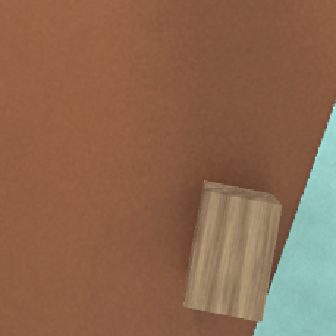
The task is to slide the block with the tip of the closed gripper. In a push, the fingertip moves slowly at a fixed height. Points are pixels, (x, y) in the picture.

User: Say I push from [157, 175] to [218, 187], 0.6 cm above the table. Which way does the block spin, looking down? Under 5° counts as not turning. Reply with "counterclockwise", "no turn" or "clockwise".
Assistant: clockwise

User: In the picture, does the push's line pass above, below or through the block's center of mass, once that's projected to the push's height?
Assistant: Above it

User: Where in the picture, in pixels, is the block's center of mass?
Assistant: [230, 246]

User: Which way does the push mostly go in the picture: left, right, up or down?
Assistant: right
